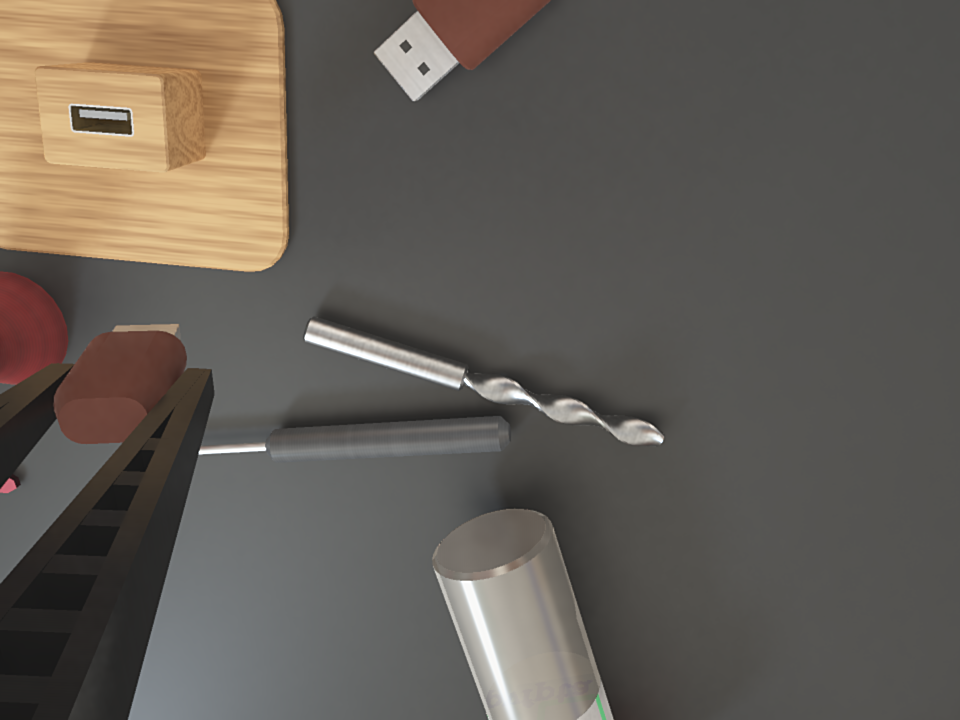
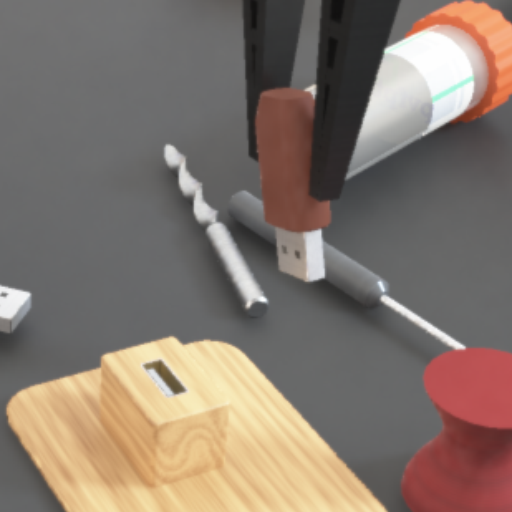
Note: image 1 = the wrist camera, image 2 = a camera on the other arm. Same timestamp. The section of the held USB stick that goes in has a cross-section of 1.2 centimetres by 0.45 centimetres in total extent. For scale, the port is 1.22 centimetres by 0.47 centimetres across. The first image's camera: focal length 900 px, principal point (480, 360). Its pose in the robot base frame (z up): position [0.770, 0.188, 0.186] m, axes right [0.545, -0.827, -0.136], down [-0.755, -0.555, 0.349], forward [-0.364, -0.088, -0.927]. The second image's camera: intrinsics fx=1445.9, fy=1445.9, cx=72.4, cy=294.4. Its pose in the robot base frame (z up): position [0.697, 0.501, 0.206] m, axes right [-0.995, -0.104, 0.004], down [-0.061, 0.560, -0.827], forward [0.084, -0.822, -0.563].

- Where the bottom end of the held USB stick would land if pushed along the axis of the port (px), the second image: (298, 307)

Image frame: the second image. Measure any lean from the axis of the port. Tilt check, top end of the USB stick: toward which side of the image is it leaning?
Left
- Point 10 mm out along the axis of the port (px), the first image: (72, 125)
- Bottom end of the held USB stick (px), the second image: (301, 274)

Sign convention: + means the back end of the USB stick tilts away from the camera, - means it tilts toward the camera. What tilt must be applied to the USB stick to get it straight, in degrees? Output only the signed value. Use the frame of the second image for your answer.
-14.5

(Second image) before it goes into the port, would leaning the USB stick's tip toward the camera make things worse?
yes
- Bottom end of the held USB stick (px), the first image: (148, 335)

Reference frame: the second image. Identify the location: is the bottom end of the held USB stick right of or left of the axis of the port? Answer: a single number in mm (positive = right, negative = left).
28

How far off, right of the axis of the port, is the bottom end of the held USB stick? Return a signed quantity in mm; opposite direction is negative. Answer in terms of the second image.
28
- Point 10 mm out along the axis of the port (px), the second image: (166, 339)
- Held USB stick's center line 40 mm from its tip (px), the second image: (286, 97)
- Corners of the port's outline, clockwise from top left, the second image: (141, 364), (161, 359), (187, 391), (167, 397)
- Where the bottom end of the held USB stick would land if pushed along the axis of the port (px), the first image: (169, 321)

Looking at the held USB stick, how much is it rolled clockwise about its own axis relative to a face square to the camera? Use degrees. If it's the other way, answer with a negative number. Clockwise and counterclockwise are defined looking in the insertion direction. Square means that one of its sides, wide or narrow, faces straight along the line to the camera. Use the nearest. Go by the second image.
-31.7

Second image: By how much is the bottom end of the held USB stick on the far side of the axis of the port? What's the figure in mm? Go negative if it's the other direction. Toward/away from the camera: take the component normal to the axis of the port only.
30
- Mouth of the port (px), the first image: (101, 120)
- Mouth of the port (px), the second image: (164, 378)
